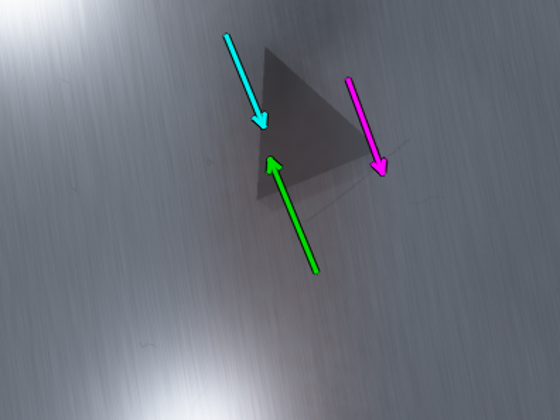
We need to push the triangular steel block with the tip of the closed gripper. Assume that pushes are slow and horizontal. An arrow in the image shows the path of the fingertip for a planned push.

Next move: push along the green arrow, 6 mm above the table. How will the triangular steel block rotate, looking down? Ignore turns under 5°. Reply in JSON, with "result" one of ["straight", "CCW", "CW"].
{"result": "CW"}
